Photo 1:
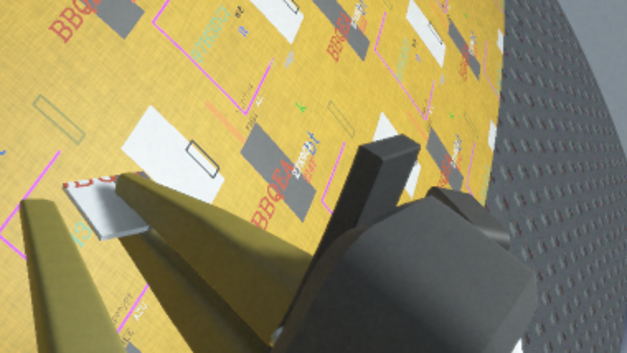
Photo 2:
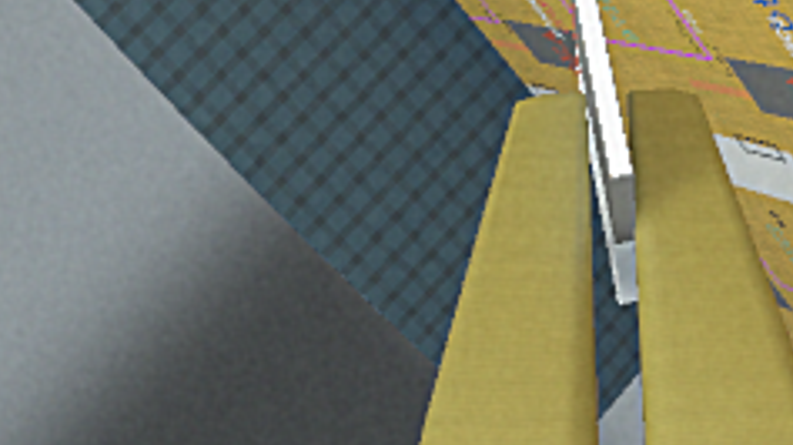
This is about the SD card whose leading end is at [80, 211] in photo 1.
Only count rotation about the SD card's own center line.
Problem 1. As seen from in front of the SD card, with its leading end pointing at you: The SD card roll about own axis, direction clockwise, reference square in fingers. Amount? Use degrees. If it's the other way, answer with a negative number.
8.1
